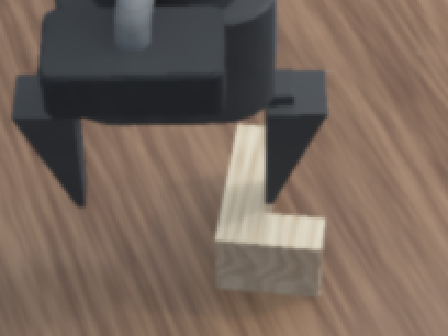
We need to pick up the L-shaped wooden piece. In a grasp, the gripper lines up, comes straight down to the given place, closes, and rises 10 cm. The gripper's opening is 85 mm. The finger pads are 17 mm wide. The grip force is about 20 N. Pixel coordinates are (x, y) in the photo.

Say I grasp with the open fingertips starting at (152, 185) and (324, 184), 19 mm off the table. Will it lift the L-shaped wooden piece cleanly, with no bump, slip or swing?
Yes
